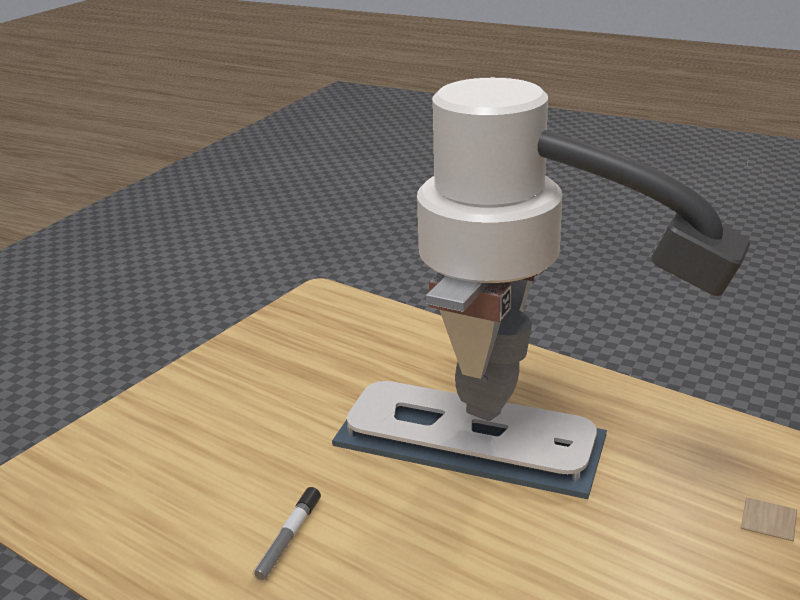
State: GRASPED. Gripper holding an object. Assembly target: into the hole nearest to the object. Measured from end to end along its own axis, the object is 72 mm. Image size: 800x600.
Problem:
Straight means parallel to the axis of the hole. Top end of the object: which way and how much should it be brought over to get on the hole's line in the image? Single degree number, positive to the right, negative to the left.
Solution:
-6°
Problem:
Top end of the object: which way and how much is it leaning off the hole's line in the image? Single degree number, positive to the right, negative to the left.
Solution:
6°
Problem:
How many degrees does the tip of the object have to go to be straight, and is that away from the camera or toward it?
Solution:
3°, toward the camera
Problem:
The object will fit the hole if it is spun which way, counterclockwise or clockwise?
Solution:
counterclockwise
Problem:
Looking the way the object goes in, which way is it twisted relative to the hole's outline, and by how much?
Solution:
Clockwise, 8°
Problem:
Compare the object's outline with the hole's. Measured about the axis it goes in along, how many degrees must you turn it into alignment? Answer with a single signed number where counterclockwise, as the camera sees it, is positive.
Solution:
+8 degrees
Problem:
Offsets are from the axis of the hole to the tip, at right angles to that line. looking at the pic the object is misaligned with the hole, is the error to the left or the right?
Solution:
to the left
